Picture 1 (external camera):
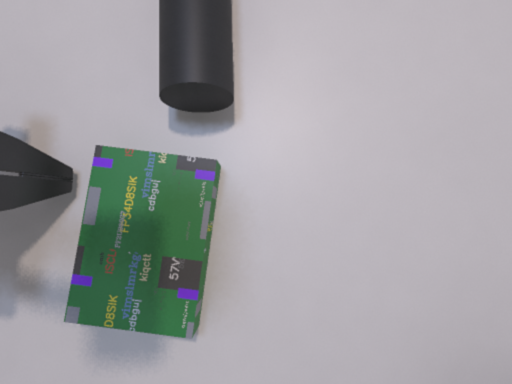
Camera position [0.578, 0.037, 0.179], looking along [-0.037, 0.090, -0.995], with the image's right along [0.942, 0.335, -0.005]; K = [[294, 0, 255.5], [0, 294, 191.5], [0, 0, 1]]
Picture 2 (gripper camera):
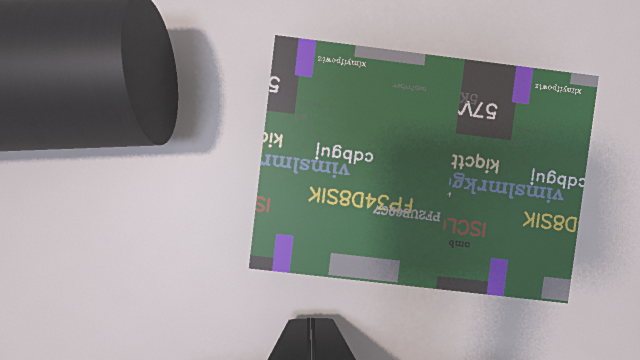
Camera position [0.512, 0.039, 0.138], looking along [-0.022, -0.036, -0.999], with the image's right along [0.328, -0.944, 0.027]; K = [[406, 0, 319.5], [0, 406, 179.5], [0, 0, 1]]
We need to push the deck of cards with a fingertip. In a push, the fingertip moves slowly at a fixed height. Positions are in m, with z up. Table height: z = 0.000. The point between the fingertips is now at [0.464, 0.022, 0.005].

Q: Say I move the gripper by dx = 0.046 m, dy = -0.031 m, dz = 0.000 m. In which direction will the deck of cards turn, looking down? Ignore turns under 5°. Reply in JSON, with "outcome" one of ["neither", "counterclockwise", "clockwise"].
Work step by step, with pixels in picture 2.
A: The push goes from [310, 322] to [446, 221].
In picture 2, it goes mostly right.
The center of mass is at [415, 171].
The push's line passes below the center of mass.
Pushing right, below the center of mass, turns it counterclockwise.
Answer: {"outcome": "counterclockwise"}
